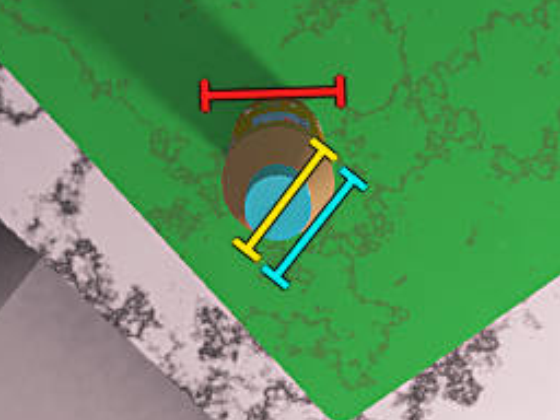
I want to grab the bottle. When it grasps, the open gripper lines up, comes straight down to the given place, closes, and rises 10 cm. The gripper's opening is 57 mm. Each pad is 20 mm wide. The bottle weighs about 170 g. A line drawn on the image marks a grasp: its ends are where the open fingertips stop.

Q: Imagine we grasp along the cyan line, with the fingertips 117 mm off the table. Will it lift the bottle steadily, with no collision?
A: No.
